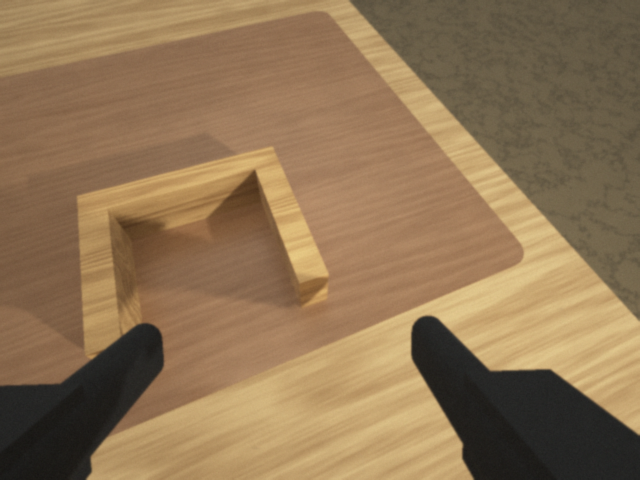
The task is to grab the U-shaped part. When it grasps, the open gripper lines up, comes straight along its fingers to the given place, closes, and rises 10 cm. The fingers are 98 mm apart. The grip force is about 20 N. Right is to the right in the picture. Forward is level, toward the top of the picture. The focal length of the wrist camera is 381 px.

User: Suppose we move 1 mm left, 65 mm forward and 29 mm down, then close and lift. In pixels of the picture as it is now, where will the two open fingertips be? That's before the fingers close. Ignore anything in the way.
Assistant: (207, 246) and (383, 243)

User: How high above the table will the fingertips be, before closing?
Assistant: 14 mm

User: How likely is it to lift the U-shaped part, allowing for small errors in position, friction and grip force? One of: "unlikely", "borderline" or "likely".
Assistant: likely

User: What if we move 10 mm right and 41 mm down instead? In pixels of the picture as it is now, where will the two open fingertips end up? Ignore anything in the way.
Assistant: (213, 373) and (413, 367)

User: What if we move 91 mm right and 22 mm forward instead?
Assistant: (387, 297) and (611, 292)
